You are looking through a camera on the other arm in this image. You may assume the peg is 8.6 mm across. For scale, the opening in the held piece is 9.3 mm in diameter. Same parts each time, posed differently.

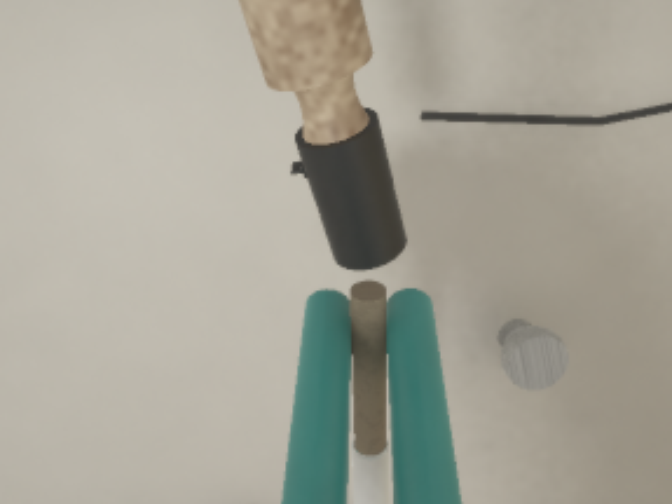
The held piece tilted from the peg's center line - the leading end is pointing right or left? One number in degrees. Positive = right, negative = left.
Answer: 12

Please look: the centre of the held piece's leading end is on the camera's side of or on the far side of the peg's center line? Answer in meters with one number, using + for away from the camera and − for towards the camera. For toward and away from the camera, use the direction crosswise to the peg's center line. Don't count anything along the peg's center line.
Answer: 0.002

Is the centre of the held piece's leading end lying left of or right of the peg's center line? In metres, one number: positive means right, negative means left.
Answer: 0.000
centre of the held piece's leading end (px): [369, 247]
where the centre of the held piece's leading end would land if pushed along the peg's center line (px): [370, 285]
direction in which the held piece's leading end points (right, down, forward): [0.27, 0.78, 0.57]

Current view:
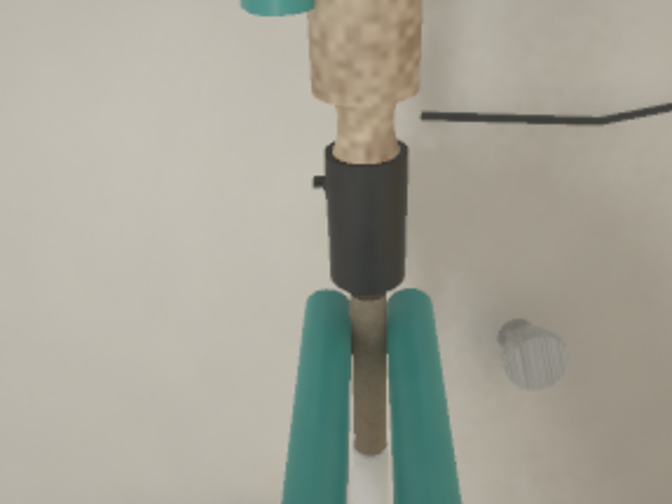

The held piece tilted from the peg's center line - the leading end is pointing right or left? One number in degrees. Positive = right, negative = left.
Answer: 0

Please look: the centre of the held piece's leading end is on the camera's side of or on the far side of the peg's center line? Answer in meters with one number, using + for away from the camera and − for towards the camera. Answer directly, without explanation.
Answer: 0.000

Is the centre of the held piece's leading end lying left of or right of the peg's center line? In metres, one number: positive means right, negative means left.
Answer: 0.000
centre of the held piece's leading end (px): [367, 274]
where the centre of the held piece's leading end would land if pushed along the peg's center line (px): [367, 290]
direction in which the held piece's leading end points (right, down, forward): [0.06, 0.84, 0.54]

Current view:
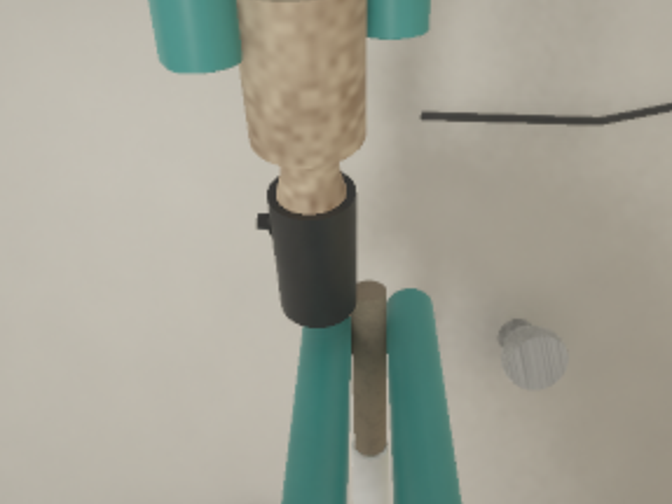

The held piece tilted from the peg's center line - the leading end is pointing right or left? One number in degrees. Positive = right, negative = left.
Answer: 0

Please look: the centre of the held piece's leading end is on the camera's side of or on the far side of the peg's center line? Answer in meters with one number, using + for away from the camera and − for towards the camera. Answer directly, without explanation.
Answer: -0.006

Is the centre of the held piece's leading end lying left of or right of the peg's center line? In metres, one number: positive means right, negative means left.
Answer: -0.011
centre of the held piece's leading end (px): [318, 300]
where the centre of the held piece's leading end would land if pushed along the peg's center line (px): [319, 307]
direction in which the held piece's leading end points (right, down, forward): [0.05, 0.72, 0.69]

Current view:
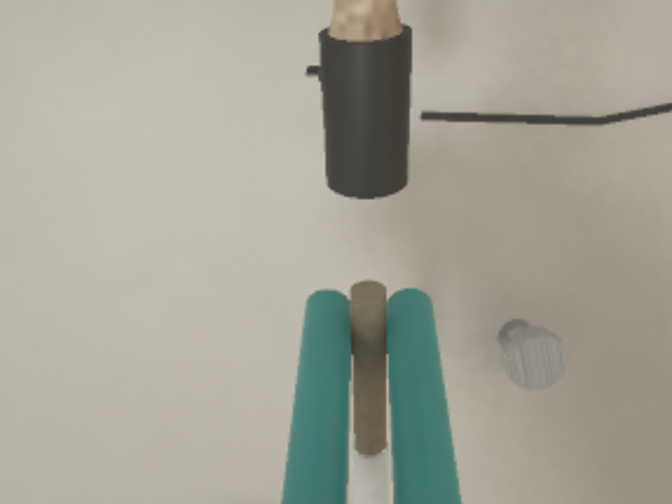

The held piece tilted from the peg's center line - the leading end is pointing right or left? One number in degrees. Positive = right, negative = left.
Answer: 0

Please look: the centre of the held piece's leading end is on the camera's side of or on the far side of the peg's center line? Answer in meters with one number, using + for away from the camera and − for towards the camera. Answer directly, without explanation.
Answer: 0.000

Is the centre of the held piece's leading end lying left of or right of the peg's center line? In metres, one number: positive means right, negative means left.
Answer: 0.000
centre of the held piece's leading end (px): [367, 181]
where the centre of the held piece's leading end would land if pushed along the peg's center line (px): [368, 290]
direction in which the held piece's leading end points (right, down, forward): [0.06, 0.84, 0.54]
